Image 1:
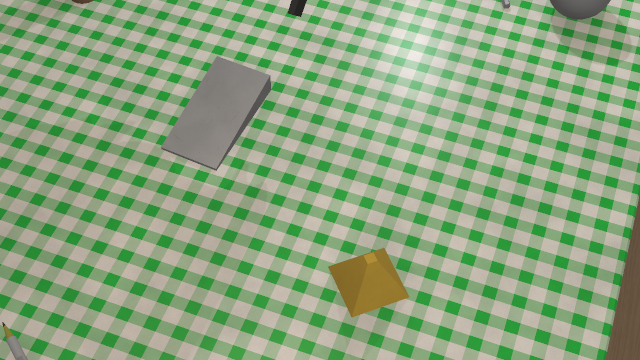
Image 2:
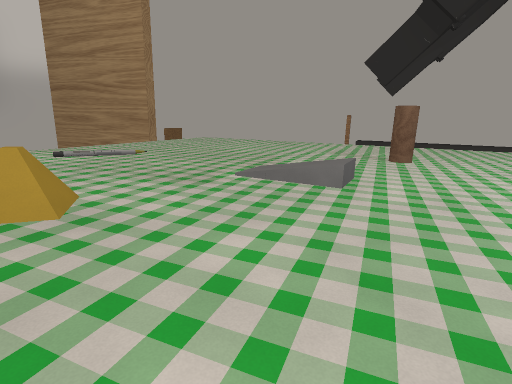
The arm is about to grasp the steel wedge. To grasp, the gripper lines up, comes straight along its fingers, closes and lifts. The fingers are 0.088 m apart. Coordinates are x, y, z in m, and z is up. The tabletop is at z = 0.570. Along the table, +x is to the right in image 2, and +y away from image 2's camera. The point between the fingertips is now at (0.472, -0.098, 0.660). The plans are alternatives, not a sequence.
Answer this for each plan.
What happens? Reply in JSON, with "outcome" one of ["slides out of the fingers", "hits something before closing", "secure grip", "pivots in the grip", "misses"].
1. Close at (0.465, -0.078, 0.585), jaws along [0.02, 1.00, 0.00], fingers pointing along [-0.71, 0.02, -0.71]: {"outcome": "slides out of the fingers"}
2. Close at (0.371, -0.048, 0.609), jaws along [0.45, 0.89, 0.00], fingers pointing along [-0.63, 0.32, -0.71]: {"outcome": "misses"}
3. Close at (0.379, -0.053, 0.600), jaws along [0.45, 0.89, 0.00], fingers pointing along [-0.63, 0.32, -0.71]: {"outcome": "misses"}
